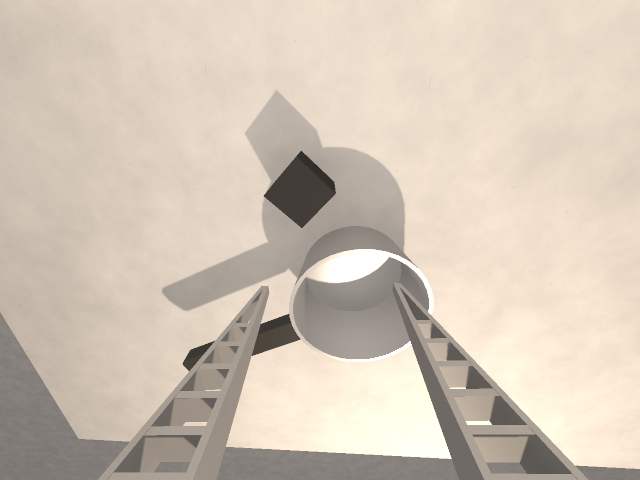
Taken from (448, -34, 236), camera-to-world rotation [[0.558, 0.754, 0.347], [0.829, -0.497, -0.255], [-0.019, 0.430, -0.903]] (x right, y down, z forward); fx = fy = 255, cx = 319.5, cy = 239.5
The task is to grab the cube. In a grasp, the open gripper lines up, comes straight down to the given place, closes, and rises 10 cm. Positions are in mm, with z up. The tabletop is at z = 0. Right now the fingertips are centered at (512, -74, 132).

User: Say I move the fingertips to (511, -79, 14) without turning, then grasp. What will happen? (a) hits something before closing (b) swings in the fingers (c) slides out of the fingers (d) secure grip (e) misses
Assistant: c
